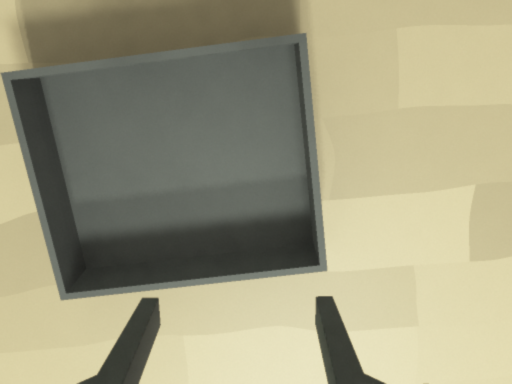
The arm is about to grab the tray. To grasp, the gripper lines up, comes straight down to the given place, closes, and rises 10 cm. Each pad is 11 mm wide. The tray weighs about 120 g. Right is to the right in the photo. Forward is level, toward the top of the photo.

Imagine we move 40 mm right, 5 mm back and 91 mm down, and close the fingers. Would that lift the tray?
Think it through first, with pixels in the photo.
Open fingertips: (270, 231) and (370, 230)
Their height above the table: 43 mm
Way in: clear.
Between the pads: nothing. They close 7 mm short of it.
Answer: No.
